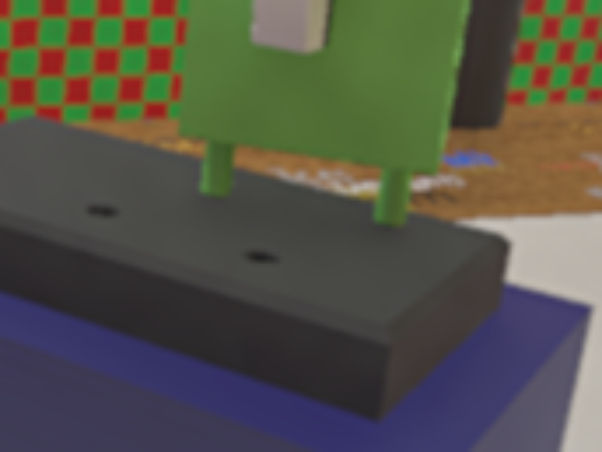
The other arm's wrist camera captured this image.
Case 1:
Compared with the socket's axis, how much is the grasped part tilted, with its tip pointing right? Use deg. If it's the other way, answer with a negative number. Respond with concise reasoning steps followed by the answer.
Tip at (300, 208)
20 mm back along its center line: (314, 101)
If it were straight, that would be at (314, 101)
The difference has a component of 0.0 px left
At about 5.68 px/mm, that's 0.0 / 5.68 = 0.0 mm
Its rear end leans asin(0.0 / 20) = 0° that way
Final answer: 0
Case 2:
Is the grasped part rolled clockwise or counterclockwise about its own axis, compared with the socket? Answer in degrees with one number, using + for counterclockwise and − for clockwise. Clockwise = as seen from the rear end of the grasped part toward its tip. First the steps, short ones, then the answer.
Across its tip, its midline runs from (202, 191) to (404, 225)
Matched to the socket, that would run from (212, 184) to (397, 233)
So it's rolled about 15° counterclockwise
Final answer: 15
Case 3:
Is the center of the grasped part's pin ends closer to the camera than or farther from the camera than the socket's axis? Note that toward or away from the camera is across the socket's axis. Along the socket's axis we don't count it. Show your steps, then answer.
Tip at (300, 208), socket at (179, 232)
Gap along the axis ≈ 1.8 mm
Pushed straight in, it lands at (299, 217)
Its miss has a component of 27.8 px farther from the camera
Scale that way ≈ 1.86 px/mm
Offset = 27.8 / 1.86 = 14.9 mm
Final answer: farther
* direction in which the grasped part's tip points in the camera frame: [-0.07, 0.93, 0.36]
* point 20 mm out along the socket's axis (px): (189, 121)
